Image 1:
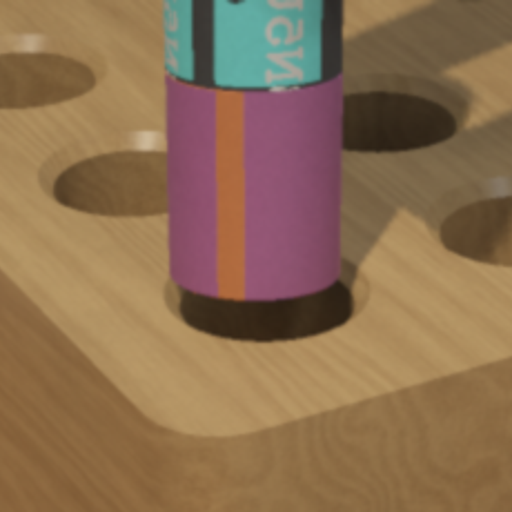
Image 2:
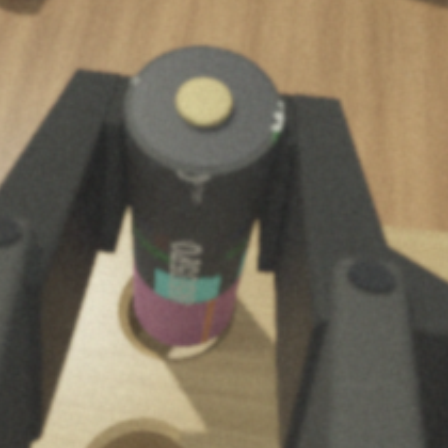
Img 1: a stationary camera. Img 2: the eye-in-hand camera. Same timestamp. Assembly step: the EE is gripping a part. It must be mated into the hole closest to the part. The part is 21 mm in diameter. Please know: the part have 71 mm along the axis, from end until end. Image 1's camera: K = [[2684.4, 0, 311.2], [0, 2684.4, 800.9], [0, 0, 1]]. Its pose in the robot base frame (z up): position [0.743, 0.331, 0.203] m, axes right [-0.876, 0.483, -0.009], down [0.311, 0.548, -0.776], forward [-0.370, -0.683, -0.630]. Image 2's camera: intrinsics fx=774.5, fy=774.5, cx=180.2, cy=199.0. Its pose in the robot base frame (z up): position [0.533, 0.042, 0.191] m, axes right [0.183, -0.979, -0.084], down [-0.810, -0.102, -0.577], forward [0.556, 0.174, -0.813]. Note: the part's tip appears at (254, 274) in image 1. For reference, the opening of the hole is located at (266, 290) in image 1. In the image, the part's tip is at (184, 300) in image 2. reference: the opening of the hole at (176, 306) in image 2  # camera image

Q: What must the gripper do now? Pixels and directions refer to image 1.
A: Tilt the part's upper end 9° nearer to the camera, pivoting on its leading end. Move the part 1 mm to the right and 1 mm nearer to the camera. Then push it straight in.
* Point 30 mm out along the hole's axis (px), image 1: (261, 58)
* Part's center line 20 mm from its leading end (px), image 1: (254, 111)
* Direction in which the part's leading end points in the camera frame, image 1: [-0.01, 0.87, 0.49]
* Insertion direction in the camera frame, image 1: [0.01, 0.78, 0.63]
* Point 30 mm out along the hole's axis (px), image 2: (161, 228)
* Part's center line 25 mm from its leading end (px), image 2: (189, 249)
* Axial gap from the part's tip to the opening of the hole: 2 mm
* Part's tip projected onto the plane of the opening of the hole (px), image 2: (184, 303)
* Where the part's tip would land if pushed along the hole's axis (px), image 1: (255, 286)
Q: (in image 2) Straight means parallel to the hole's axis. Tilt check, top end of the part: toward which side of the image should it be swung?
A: Left
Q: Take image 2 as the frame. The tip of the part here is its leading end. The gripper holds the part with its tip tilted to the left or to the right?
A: The tip is tilted to the left.
